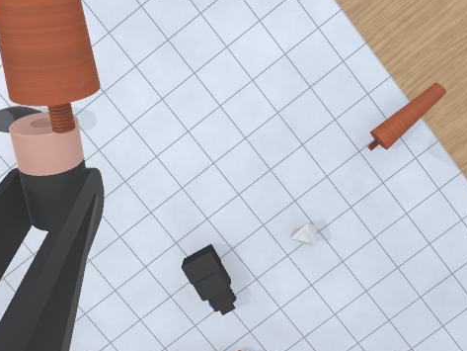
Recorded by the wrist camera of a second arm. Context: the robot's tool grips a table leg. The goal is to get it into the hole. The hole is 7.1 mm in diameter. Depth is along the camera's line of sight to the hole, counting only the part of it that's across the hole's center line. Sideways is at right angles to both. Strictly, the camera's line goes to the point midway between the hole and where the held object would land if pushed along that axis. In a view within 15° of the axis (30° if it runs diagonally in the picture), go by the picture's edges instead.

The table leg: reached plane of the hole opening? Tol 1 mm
yes

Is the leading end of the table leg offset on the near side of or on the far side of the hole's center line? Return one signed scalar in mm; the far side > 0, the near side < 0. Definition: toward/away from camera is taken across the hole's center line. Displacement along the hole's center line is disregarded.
-7.6

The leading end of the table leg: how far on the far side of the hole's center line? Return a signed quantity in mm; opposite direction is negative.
-7.6
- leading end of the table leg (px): (64, 129)
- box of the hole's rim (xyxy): [30, 117, 57, 127]

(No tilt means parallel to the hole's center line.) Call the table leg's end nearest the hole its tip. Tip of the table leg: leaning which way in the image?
Right
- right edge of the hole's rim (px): (57, 120)
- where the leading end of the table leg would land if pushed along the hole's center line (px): (64, 129)
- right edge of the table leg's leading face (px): (75, 127)
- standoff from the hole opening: 0.2 mm
